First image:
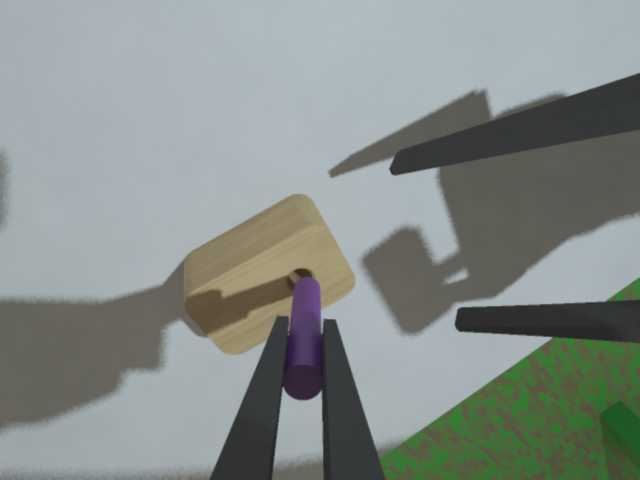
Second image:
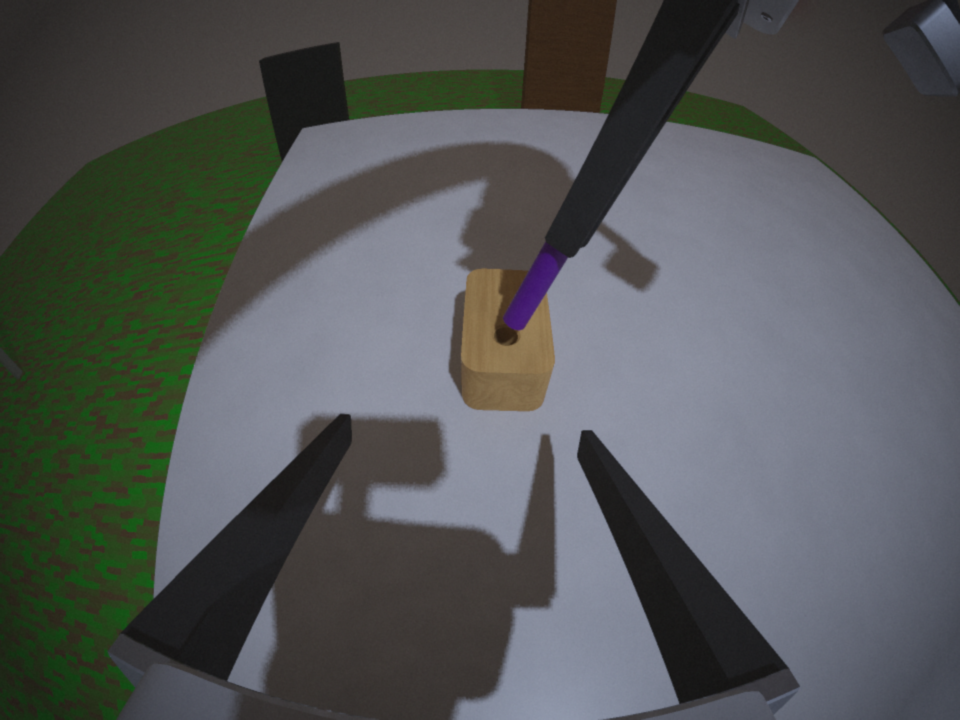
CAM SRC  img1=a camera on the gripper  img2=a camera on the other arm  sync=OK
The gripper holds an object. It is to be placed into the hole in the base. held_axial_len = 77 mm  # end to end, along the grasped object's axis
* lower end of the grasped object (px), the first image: [307, 289]
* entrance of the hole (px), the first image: [300, 280]
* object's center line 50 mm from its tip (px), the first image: [304, 340]
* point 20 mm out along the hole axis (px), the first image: [310, 305]
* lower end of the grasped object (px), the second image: [514, 321]
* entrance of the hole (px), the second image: [506, 334]
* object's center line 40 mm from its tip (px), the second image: [552, 257]
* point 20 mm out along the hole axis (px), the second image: [509, 307]
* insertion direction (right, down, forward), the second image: [-0.02, 0.61, 0.79]
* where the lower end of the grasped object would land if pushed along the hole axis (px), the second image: [512, 337]
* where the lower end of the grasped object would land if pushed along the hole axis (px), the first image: [301, 274]
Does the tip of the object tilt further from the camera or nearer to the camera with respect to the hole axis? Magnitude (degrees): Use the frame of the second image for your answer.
nearer, 8 degrees
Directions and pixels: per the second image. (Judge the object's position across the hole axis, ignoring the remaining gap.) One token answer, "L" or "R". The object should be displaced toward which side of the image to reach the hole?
L
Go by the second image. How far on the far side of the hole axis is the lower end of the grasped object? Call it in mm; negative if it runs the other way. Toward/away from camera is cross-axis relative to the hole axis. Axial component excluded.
-2
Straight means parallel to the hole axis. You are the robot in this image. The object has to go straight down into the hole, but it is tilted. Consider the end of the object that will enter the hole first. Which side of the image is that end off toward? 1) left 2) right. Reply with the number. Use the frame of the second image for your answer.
1
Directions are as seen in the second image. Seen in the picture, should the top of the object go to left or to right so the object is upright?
left
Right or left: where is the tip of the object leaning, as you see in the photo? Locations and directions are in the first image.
right
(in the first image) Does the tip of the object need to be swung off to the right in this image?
No.
